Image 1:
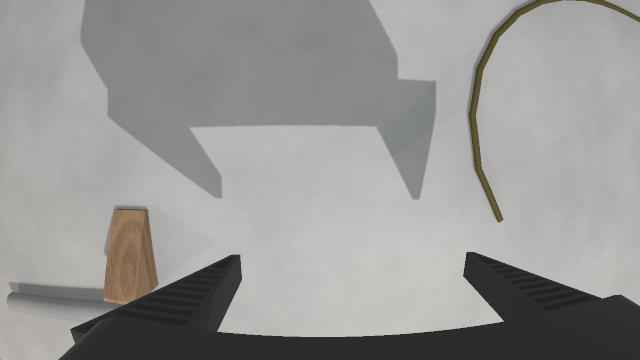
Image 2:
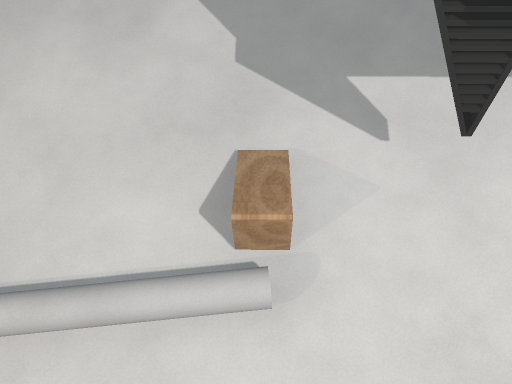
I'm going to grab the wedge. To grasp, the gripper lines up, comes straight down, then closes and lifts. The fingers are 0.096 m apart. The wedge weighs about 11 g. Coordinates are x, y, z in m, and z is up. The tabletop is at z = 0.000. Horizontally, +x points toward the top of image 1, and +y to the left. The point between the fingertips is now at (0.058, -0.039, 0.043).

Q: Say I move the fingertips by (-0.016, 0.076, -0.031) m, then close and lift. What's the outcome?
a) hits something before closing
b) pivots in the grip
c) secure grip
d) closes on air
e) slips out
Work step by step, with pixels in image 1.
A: Open fingertips: (131, 263) and (295, 274)
Their height above the table: 0.012 m
Way in: a finger hits the wedge at (123, 279).
Answer: a

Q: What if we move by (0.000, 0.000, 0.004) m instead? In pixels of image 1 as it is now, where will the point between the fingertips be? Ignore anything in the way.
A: (358, 273)

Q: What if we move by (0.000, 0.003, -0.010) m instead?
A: (347, 260)

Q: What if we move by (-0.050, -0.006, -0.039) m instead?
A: (356, 320)

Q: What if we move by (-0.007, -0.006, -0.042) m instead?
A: (360, 249)

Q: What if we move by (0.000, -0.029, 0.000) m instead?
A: (424, 266)

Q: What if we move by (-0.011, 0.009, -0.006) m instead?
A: (334, 286)
